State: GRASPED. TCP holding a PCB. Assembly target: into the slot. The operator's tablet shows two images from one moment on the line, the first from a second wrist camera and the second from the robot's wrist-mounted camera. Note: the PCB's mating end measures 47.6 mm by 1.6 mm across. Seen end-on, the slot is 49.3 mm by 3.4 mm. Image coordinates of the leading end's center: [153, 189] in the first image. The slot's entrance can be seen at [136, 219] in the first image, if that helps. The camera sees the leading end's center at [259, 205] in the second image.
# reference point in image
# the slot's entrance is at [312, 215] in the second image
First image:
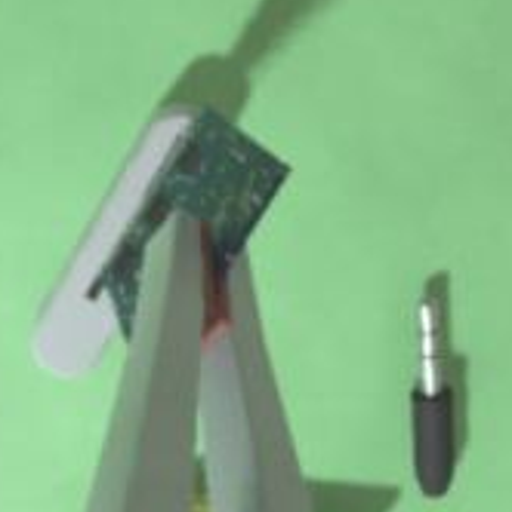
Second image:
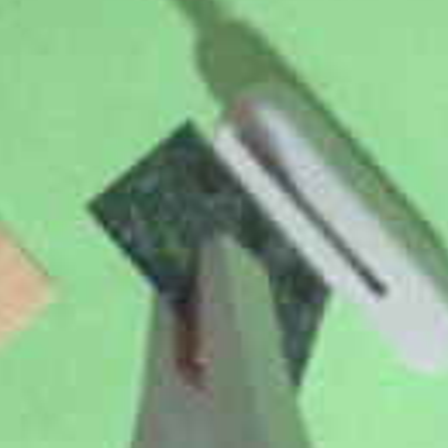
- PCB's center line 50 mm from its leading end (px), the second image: [204, 291]
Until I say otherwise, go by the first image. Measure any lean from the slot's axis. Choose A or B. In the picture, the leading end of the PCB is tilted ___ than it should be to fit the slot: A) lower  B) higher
B
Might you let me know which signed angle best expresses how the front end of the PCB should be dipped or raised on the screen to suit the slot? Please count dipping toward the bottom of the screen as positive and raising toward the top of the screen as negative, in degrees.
+4°
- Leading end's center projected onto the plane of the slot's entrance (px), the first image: [150, 179]
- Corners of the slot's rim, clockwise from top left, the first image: [178, 132], [190, 138], [95, 302], [83, 297]
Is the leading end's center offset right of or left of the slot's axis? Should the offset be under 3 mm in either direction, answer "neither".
Right
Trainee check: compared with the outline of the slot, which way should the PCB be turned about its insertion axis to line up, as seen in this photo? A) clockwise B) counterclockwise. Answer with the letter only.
B
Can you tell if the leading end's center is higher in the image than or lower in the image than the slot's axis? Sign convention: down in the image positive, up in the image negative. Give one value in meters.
-0.0103
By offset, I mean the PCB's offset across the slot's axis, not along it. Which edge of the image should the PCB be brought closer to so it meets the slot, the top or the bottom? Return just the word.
bottom
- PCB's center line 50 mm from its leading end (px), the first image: [200, 258]
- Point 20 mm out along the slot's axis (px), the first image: [139, 238]
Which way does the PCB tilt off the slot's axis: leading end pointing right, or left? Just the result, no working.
Left
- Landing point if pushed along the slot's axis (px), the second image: [274, 184]
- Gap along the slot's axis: 0.0124 m
